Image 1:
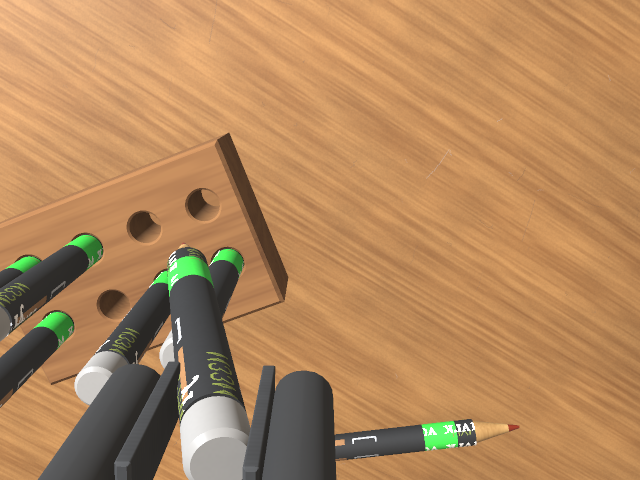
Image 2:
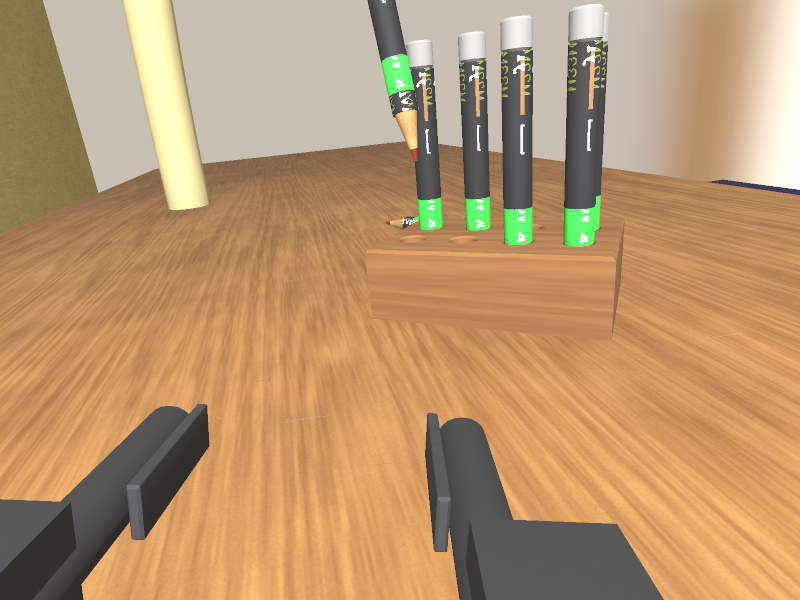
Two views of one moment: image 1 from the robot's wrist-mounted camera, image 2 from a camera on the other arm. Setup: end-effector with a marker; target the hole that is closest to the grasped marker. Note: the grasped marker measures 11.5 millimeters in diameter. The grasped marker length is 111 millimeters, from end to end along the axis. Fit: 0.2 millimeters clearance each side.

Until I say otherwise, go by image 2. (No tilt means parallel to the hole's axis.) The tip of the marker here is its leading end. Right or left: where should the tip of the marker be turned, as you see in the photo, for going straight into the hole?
left

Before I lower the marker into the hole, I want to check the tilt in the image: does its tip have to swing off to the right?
No

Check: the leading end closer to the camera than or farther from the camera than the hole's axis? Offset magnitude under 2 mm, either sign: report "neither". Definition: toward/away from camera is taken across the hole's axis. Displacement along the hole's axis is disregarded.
farther

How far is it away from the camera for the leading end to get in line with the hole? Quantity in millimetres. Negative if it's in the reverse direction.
-3.7

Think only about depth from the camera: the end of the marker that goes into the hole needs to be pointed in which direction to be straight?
Away from the camera

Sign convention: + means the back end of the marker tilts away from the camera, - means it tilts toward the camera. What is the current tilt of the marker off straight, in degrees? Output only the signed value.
+13

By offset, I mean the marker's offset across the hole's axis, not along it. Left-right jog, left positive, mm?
4.2 mm

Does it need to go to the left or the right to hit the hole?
left
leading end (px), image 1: (183, 244)
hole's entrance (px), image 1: (203, 205)
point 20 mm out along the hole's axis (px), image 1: (192, 217)
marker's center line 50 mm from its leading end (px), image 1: (194, 306)
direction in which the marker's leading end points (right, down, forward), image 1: [-0.24, -0.29, 0.92]
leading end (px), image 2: (416, 160)
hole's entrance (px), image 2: (412, 238)
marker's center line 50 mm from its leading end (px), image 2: (390, 43)
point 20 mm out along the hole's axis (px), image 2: (409, 194)
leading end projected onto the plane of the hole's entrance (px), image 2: (421, 236)
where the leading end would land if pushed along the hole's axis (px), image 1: (202, 220)

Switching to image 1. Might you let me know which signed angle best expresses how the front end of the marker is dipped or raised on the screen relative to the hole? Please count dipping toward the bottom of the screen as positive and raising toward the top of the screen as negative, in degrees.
-3°

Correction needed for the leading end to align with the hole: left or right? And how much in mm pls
right, 0.4 mm
